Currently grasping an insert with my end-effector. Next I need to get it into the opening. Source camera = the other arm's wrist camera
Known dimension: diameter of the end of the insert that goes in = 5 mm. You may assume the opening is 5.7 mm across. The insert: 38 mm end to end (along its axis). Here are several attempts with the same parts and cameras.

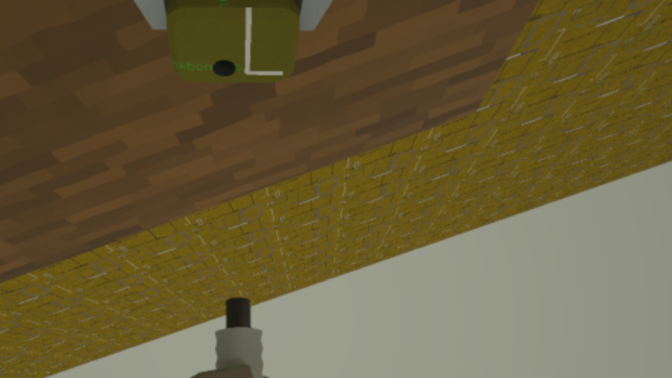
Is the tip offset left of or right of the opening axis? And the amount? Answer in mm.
Right, 2.8 mm
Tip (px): (237, 300)

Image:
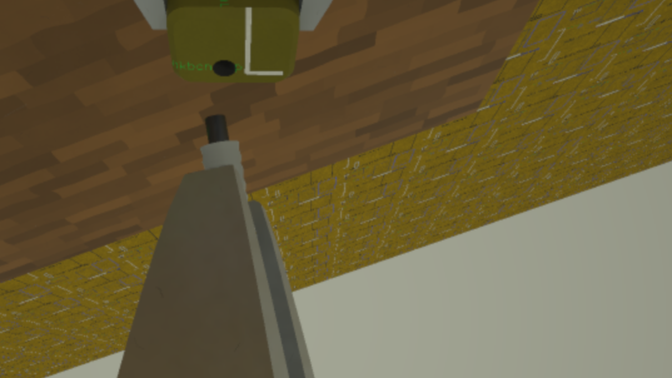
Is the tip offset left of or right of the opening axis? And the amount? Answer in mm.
Left, 2.2 mm
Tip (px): (214, 117)

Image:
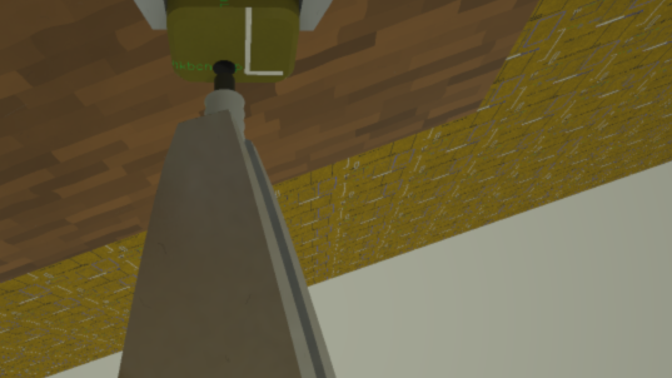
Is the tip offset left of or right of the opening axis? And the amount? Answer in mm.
0.0 mm
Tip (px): (224, 79)

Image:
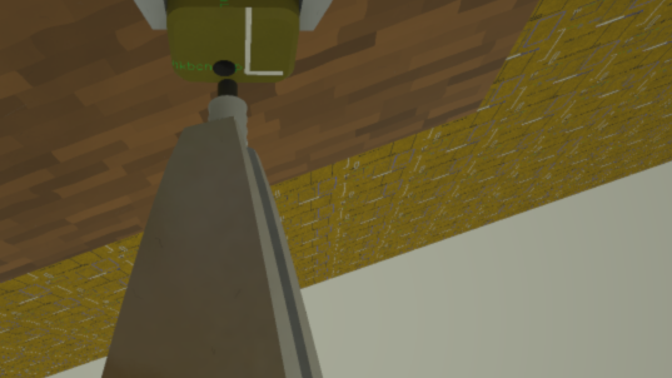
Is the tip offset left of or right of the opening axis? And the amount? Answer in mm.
Right, 0.8 mm
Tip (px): (227, 85)

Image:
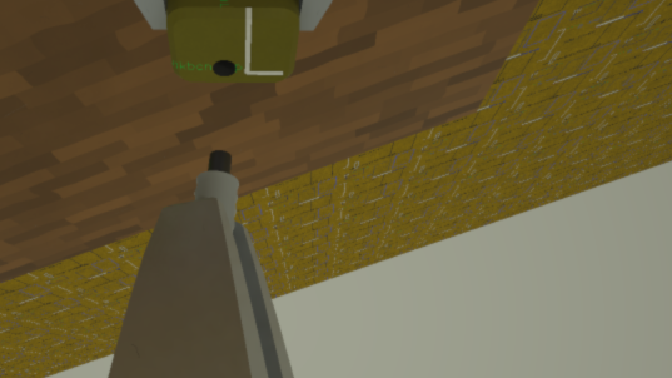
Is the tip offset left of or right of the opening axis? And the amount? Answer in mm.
Left, 0.8 mm
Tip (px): (220, 156)

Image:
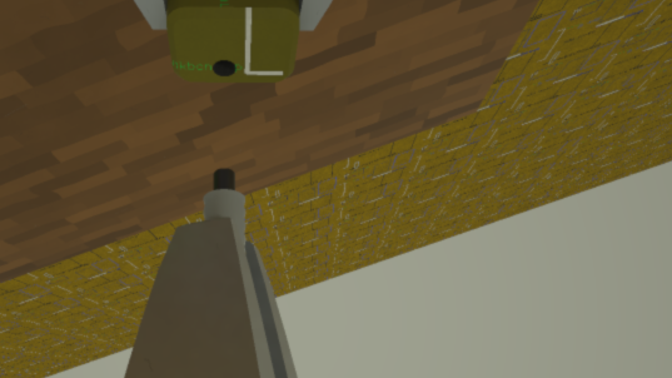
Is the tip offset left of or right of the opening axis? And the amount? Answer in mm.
0.0 mm
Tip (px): (224, 173)

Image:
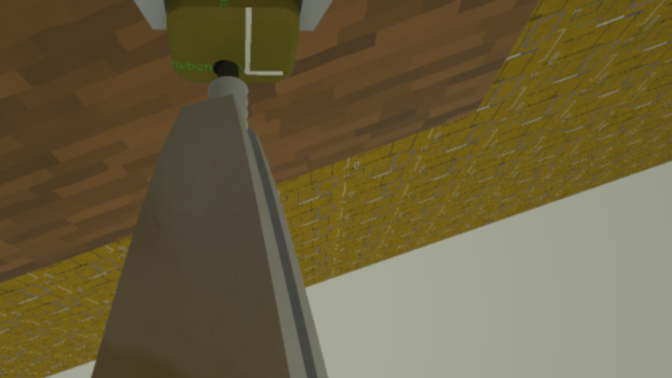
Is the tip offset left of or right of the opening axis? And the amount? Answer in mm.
Right, 1.0 mm
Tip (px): (228, 68)

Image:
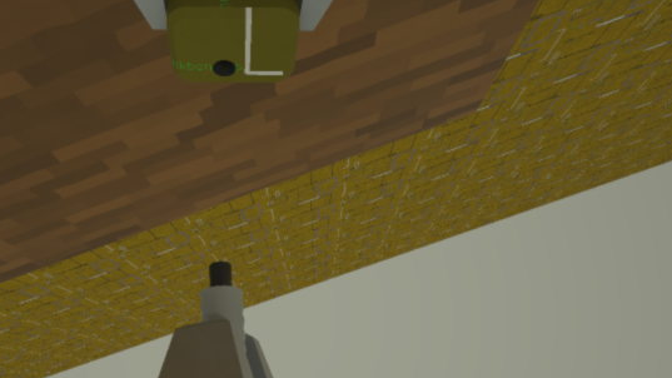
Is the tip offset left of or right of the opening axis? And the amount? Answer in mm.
Left, 0.9 mm
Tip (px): (220, 265)
